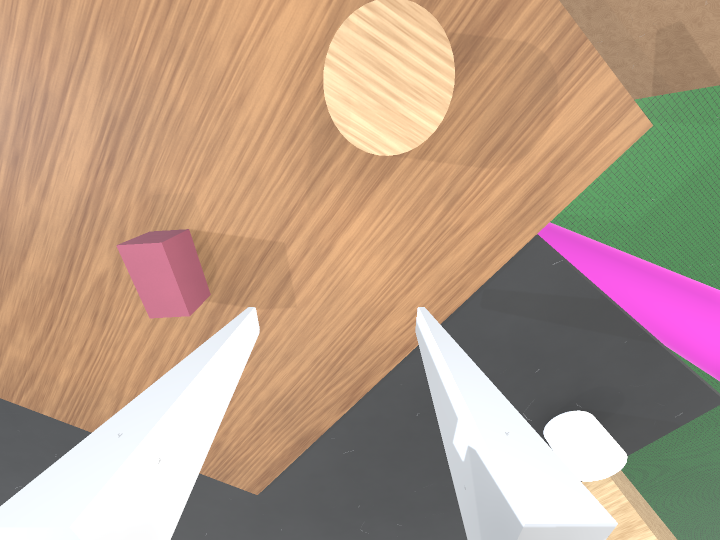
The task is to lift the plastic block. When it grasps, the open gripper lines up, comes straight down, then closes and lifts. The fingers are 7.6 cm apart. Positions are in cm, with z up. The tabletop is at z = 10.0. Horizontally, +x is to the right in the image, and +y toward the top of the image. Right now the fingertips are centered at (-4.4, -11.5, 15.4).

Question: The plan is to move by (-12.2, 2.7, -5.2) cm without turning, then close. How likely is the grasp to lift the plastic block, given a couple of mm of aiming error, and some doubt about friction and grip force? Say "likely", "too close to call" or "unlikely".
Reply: likely

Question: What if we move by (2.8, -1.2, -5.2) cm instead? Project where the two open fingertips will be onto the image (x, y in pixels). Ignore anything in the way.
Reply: (327, 288) and (440, 288)

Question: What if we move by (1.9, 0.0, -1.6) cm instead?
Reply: (304, 301) and (446, 301)

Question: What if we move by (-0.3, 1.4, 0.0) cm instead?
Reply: (246, 294) and (412, 293)

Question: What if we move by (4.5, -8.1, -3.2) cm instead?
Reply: (353, 387) and (460, 387)
